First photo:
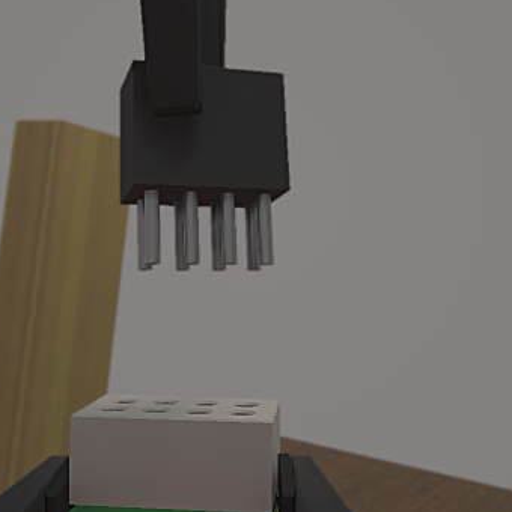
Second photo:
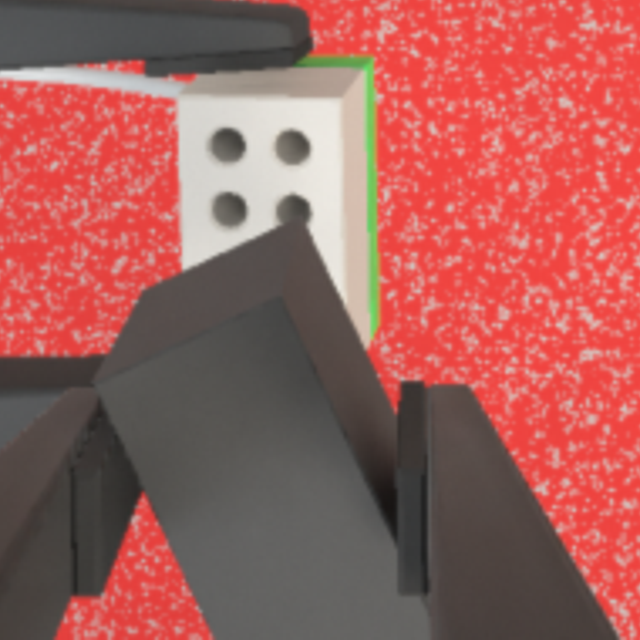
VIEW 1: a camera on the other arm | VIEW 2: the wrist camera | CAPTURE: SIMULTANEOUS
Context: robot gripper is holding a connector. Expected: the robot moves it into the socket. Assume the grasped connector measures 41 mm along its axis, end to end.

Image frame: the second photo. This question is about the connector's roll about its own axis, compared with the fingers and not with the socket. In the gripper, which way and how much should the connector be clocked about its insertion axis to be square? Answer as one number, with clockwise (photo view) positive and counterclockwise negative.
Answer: 25°
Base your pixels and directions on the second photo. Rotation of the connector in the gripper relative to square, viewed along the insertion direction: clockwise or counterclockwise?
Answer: Counterclockwise
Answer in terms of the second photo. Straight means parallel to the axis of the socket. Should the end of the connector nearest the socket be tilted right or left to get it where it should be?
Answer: right
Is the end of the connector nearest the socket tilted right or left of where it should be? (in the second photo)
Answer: left
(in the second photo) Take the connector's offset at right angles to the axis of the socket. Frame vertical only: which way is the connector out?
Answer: Toward the bottom
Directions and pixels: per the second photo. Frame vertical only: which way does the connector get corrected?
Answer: Toward the top
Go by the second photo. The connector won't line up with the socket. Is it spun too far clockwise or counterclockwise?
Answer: It's spun 25° too far counterclockwise.
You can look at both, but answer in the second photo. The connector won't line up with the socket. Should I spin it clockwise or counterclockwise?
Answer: Spin it 25° clockwise.
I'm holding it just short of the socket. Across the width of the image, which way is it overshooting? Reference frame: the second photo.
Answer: To the right.
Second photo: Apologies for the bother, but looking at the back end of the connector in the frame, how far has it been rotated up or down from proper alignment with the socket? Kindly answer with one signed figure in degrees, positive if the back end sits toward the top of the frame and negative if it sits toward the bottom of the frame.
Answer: +4°
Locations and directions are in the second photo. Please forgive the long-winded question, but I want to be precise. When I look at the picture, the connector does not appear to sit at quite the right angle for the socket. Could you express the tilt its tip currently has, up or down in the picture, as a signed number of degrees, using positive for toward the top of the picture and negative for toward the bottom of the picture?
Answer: -4°
